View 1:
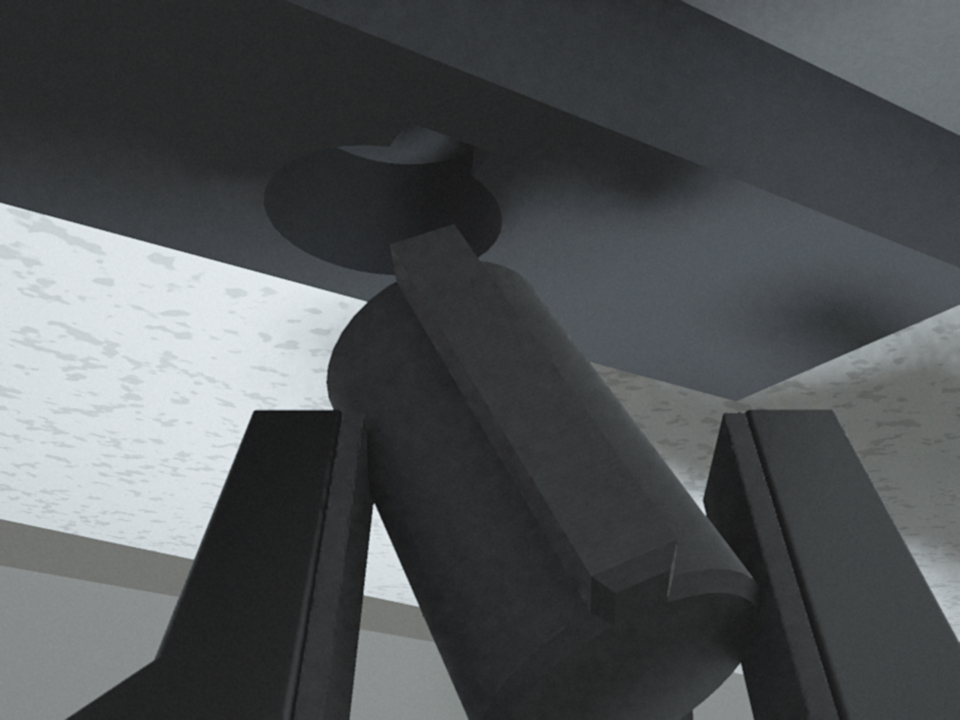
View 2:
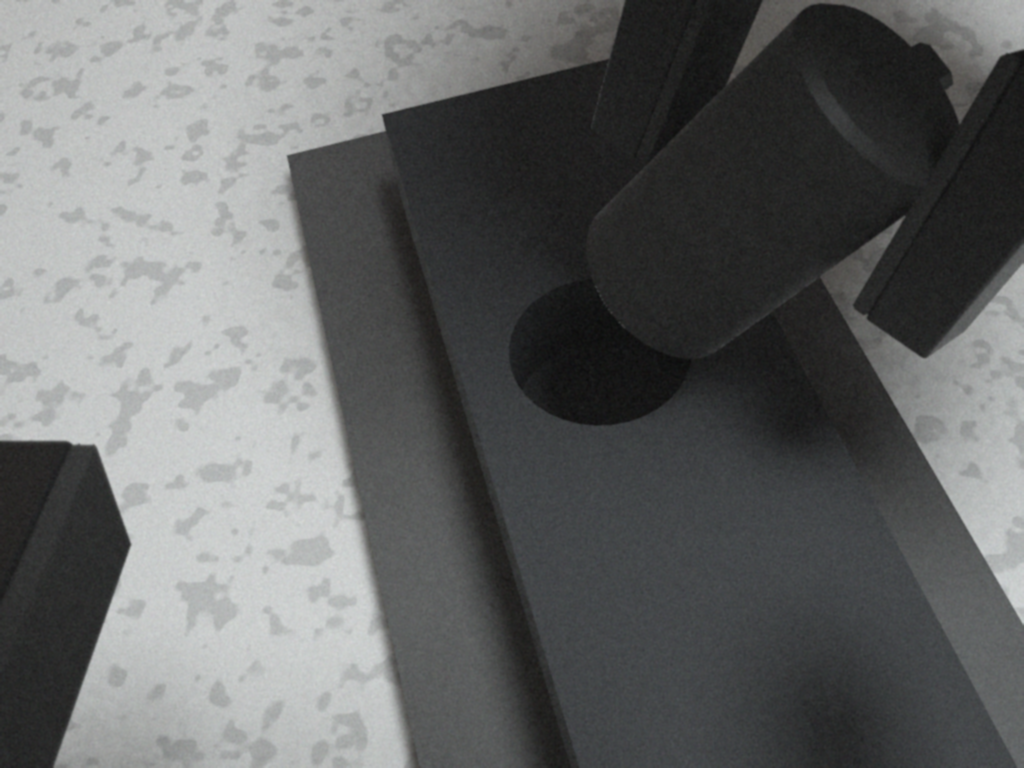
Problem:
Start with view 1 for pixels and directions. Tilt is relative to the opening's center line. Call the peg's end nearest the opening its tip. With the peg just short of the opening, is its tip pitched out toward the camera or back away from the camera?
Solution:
Back away from the camera
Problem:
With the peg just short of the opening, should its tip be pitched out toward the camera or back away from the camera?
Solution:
Out toward the camera
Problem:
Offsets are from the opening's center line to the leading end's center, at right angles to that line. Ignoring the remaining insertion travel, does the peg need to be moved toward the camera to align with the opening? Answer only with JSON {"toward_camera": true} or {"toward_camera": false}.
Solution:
{"toward_camera": false}
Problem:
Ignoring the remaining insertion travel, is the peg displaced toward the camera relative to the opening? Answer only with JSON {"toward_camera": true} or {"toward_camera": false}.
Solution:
{"toward_camera": true}
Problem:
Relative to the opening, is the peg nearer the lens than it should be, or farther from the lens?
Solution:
Nearer
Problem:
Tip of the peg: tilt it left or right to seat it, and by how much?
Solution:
Right by 23°
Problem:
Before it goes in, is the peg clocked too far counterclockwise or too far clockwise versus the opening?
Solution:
counterclockwise
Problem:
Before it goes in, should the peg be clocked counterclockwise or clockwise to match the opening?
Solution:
clockwise
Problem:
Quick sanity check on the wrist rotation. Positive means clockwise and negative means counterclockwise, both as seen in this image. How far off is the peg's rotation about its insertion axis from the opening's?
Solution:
-28°
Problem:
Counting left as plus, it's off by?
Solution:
-6 mm
